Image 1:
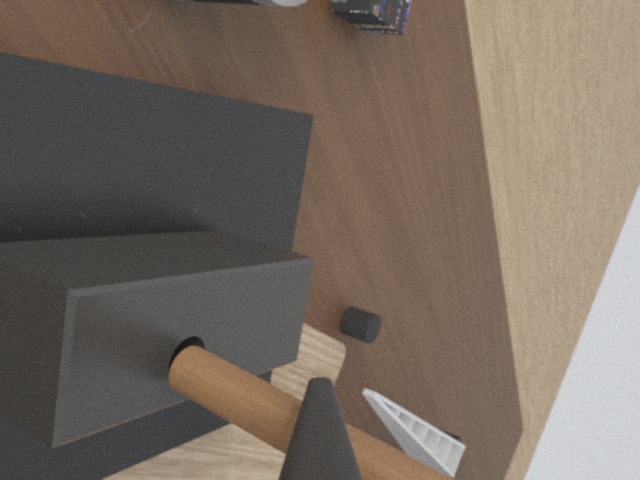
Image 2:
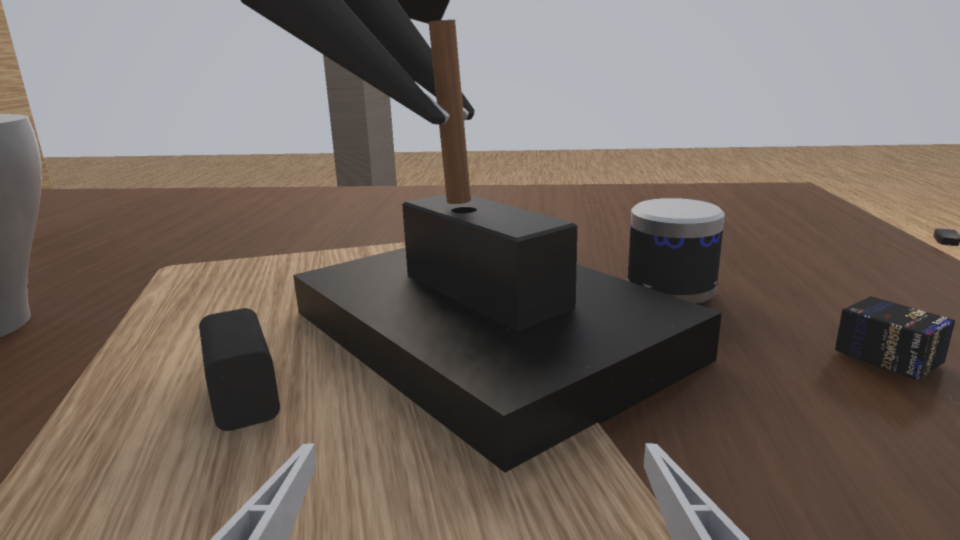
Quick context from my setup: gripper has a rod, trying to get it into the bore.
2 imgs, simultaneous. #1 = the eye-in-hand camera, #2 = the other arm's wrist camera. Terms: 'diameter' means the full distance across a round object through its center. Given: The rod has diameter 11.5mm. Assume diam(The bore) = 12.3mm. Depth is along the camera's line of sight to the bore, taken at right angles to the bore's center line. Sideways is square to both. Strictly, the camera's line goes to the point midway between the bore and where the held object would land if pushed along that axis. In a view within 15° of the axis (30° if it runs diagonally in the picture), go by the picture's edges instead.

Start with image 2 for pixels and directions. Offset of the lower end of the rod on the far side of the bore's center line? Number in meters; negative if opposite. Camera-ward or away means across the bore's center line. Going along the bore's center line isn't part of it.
0.0030

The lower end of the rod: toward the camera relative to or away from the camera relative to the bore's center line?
Away

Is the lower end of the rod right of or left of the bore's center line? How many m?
0.0022 m left

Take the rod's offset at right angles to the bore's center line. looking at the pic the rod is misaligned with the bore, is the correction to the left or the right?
to the right

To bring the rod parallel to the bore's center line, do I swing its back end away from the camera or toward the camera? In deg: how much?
0°

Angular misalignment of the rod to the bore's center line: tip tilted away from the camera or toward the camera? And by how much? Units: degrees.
0°

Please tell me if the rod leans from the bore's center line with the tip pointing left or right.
Right
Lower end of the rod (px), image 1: [187, 368]
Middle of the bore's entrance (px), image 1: [187, 359]
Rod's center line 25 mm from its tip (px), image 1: [265, 411]
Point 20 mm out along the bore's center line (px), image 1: [248, 388]
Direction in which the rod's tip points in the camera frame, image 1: [-0.80, -0.28, 0.53]
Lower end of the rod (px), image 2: [458, 201]
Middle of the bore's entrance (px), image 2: [463, 210]
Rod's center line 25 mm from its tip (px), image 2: [453, 147]
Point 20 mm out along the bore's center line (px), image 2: [462, 167]
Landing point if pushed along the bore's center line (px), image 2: [459, 208]
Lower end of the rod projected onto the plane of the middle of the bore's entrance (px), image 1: [176, 363]
